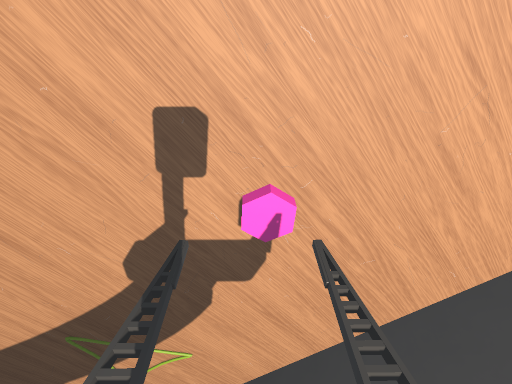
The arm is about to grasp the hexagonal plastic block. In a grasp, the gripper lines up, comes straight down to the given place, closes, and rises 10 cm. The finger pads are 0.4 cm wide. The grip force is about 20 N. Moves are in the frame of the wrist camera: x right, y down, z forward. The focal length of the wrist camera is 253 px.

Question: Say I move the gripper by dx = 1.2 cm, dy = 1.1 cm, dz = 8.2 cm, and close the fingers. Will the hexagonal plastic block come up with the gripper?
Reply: No

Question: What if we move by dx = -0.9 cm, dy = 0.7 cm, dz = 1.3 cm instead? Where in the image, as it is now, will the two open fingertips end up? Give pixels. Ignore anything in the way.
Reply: [178, 251] and [291, 250]

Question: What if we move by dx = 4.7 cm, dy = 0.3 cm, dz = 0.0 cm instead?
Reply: [278, 249] and [401, 248]

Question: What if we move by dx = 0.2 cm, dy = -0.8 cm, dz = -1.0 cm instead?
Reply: [187, 230] and [321, 229]

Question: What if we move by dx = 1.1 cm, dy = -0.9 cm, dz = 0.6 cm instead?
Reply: [212, 223] and [330, 223]

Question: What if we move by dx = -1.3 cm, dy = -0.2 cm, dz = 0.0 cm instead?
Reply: [164, 238] and [288, 238]

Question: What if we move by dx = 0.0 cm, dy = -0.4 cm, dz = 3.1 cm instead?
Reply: [201, 227] and [301, 227]

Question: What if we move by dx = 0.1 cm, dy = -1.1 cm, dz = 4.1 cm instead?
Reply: [205, 215] and [299, 214]

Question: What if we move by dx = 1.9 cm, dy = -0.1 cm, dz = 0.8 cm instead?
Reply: [227, 237] and [343, 237]
